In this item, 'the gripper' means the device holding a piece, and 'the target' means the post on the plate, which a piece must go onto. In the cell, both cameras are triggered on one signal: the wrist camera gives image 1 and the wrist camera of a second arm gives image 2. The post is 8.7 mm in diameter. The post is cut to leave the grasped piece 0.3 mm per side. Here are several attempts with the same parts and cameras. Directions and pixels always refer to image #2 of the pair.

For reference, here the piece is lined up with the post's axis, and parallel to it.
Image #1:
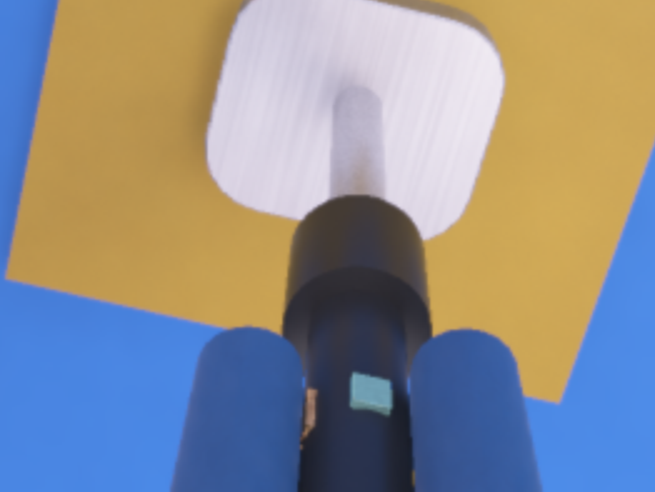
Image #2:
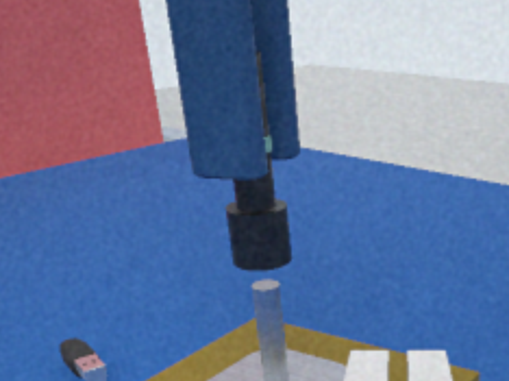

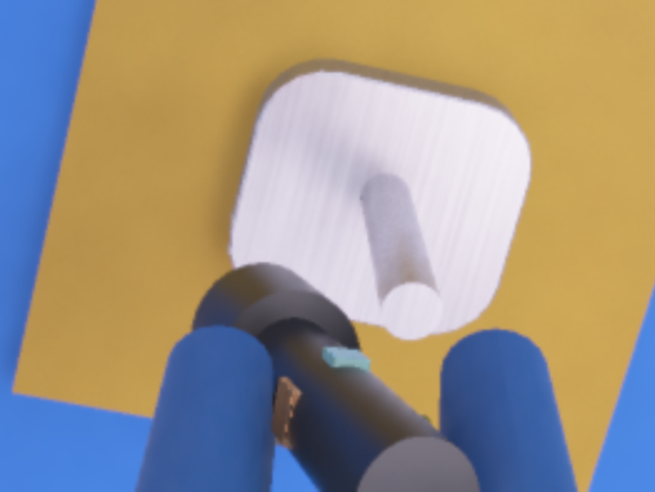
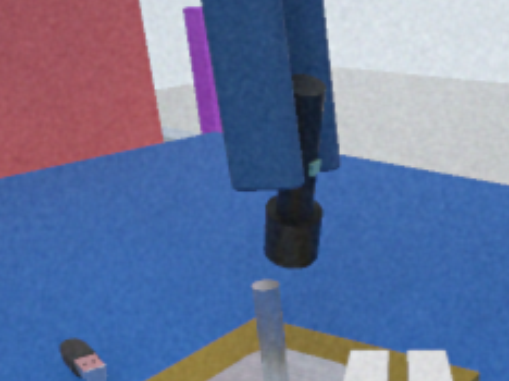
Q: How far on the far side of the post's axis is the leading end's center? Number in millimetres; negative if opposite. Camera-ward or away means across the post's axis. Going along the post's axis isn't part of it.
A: 19.4
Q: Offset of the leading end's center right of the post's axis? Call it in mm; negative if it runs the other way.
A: 9.3
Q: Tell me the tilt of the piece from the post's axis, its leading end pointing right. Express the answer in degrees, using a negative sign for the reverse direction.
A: -8
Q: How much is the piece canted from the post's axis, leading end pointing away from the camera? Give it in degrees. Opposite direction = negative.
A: 20
